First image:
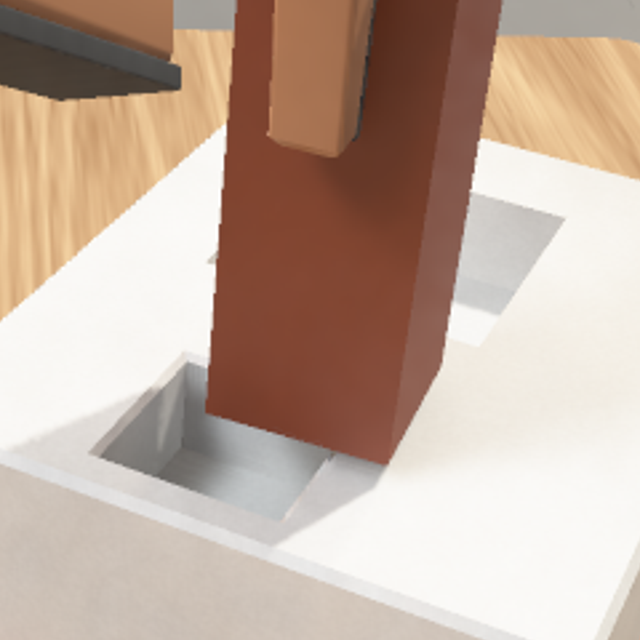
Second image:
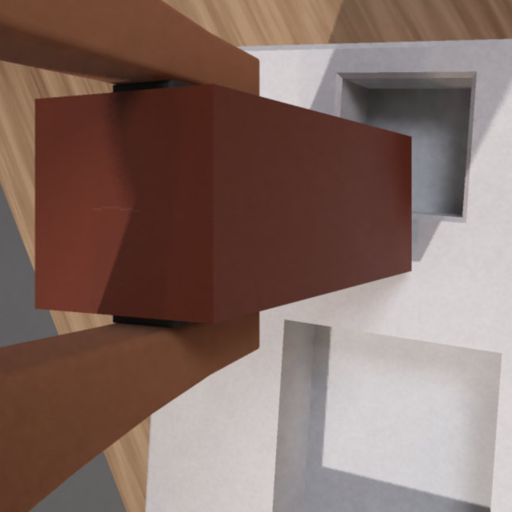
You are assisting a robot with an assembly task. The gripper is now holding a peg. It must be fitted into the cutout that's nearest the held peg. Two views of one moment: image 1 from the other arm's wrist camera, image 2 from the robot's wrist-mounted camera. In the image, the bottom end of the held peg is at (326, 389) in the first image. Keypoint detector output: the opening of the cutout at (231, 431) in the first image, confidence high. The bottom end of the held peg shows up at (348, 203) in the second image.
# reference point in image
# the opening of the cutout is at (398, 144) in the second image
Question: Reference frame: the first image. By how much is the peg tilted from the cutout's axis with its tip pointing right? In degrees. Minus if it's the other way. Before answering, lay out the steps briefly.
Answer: Tip at (326, 389)
30 mm back along its center line: (353, 165)
If it were straight, that would be at (353, 165)
The difference has a component of 0.0 px left
At about 9.15 px/mm, that's 0.0 / 9.15 = 0.0 mm
Its back end leans asin(0.0 / 30) = 0° that way
So: 0
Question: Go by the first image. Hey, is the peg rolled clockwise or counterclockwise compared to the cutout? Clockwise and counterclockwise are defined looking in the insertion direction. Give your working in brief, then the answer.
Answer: Across its tip, its midline runs from (239, 365) to (415, 414)
Matched to the cutout, that would run from (242, 361) to (413, 417)
So it's rolled about 4° counterclockwise
So: counterclockwise
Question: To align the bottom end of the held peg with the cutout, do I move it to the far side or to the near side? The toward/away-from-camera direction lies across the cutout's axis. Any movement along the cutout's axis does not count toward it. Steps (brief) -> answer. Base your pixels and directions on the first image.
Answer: The first image: tip at (326, 389), cutout at (231, 431)
The second image: tip at (348, 203), cutout at (398, 144)
Let g be the gap along the axis, d the offset away from the first image's camera, and s the offset to the right in the first image
s ≈ 10.7 mm
In the first image it looks 6.0 mm out along the axis: 0.81 g + 0.59 d - 0.02 s = 6.0
In the second image it looks 11.7 mm across the axis (down is positive): 0.86 d + 0.51 s = 11.7
Solving: g = 2.4 mm, d = 7.3 mm
So: near side
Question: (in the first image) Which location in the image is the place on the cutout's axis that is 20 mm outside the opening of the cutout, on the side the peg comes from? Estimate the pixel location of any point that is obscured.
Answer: (243, 285)
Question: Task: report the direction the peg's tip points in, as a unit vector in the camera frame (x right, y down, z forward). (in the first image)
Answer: [-0.07, 0.82, 0.57]
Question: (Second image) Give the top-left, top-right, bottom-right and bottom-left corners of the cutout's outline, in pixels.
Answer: (340, 77), (470, 77), (461, 217), (332, 207)
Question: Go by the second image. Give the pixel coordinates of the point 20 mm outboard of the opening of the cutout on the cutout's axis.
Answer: (355, 135)
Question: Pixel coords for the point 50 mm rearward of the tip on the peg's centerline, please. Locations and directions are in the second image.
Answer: (185, 203)
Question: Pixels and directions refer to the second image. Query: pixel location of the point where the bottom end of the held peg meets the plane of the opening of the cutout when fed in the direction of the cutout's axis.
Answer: (353, 203)
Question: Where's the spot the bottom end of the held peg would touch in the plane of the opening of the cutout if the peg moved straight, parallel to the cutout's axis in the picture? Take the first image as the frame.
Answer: (324, 405)
